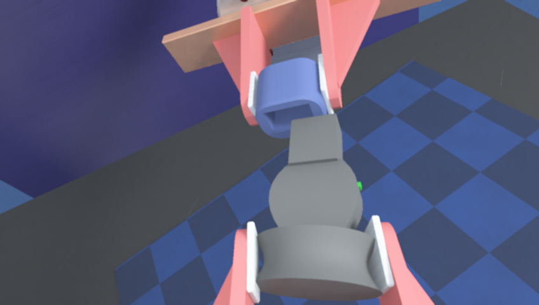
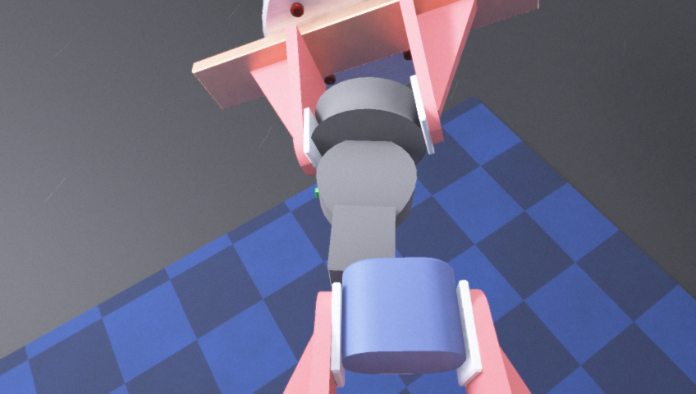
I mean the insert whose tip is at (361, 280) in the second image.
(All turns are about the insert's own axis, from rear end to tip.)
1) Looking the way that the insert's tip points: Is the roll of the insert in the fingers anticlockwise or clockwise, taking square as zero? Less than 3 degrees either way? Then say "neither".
Anticlockwise

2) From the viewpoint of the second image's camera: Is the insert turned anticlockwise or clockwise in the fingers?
Clockwise

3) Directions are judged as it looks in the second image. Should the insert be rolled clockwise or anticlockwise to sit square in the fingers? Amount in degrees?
Anticlockwise, 17 degrees
